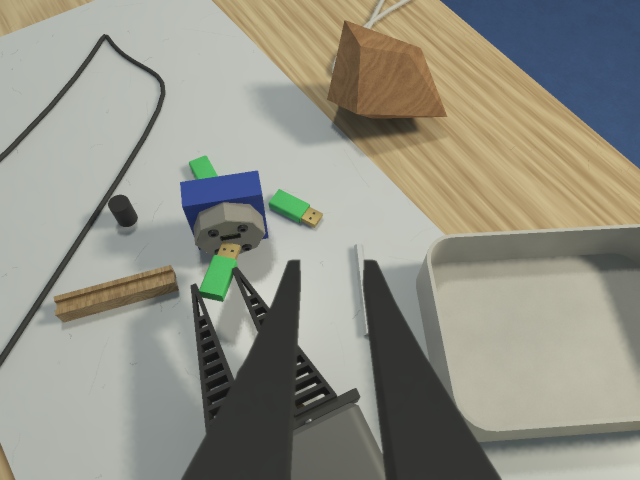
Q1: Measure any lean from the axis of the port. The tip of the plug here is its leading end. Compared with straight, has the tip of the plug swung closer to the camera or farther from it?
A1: farther
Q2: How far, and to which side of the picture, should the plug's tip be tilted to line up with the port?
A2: 25° to the left
